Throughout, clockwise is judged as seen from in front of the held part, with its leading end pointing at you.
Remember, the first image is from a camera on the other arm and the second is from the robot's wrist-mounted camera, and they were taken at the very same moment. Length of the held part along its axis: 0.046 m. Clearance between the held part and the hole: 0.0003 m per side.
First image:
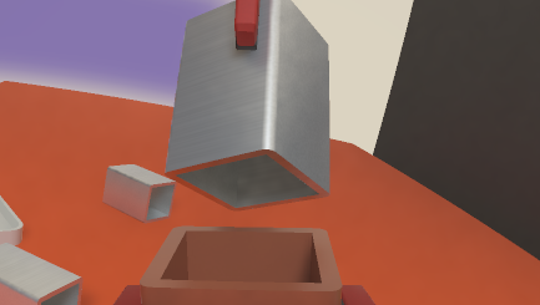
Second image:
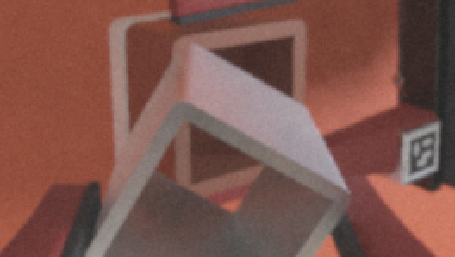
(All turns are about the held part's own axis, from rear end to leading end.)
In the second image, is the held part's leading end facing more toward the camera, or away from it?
away
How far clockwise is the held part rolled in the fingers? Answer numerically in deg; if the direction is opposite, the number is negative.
-31
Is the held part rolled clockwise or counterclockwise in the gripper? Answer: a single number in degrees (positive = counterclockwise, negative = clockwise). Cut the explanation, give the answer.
+31
